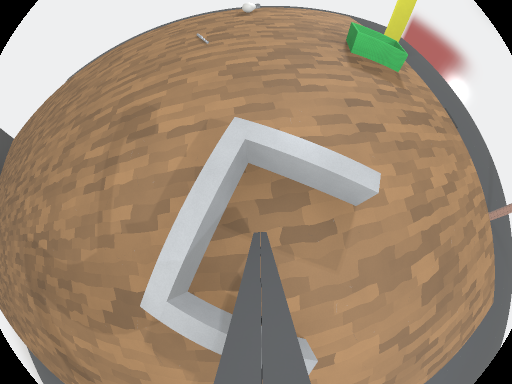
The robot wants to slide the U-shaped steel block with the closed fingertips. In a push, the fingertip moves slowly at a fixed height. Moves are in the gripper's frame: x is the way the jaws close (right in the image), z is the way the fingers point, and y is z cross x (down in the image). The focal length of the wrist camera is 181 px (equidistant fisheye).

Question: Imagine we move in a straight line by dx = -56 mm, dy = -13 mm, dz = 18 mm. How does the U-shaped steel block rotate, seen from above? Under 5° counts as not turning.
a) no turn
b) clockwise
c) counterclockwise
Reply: a

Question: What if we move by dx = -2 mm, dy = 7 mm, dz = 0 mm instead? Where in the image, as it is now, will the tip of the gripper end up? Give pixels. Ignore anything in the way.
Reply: (257, 246)

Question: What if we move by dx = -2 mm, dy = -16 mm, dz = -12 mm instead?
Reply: (255, 238)
